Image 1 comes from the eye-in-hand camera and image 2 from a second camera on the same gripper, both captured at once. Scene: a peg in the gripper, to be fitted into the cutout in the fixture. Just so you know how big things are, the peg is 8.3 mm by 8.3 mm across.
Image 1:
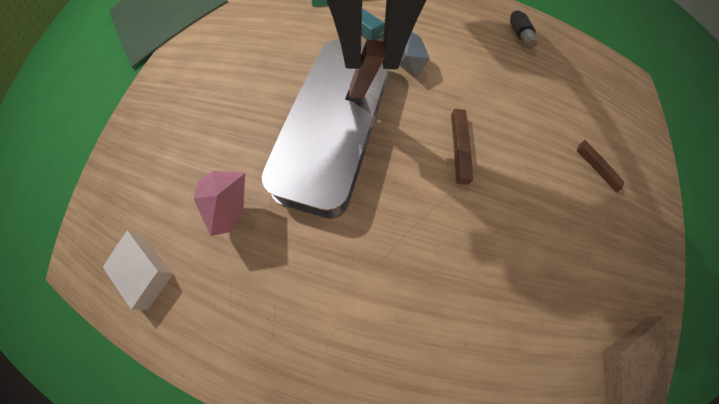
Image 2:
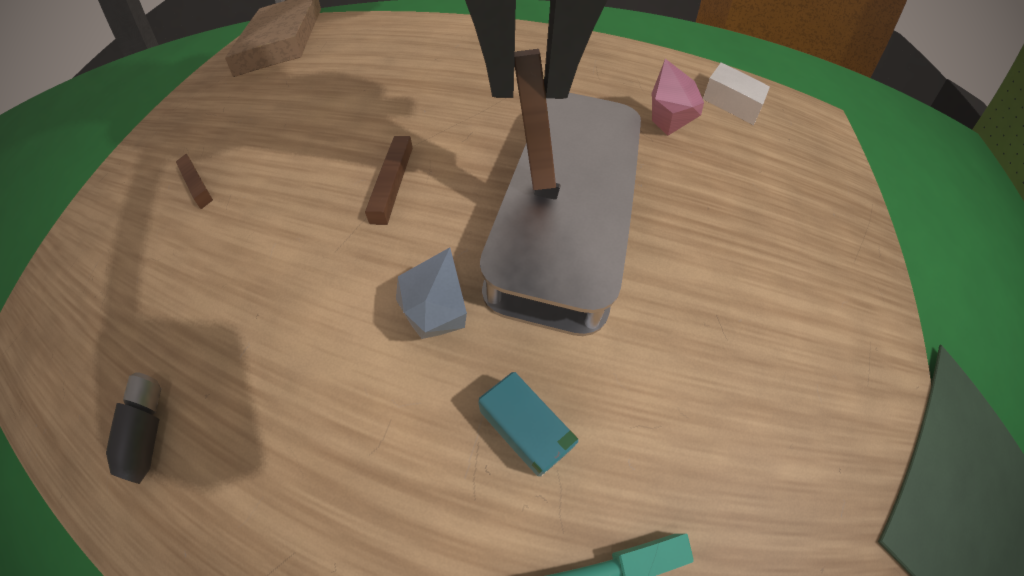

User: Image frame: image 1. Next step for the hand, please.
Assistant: Swing the peg's top 9 deg left and 15 deg to the far side, pivoting on its leading end. Roll it 16 deg clockwise, as seen from its top. Shift the peg 1.6 mm left. Then push it straight in.
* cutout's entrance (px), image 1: [353, 95]
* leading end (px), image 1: [356, 91]
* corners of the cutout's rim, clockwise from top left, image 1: [348, 88], [363, 91], [359, 103], [344, 99]
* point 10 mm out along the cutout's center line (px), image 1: [353, 84]
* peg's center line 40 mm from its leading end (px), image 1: [372, 57]
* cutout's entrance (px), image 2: [547, 189]
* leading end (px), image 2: [543, 183]
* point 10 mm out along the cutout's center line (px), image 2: [549, 169]
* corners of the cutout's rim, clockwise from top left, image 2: [538, 179], [561, 184], [556, 200], [533, 194]
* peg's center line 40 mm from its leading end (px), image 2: [529, 75]
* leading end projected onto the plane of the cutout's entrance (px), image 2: [543, 190]
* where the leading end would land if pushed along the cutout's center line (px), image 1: [356, 95]
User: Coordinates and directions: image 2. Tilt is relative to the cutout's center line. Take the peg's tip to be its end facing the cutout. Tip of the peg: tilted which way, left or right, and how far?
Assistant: 11° to the right
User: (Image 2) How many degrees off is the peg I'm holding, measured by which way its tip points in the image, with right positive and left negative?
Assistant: 11°
